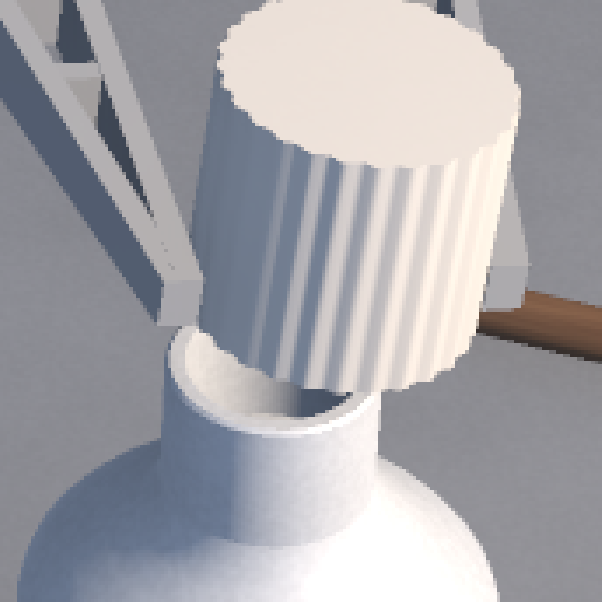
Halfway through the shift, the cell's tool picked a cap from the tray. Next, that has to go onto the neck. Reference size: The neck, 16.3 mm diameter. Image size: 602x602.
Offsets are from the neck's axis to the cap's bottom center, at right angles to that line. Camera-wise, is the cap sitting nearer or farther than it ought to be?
farther
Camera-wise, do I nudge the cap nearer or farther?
nearer
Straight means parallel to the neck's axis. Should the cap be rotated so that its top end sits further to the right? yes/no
no
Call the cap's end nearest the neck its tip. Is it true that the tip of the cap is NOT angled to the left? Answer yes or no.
no
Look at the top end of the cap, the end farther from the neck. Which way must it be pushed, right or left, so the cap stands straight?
Left
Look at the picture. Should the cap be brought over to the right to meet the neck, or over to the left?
left
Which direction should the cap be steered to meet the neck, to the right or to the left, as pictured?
It should be steered to the left.
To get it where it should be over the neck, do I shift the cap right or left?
left
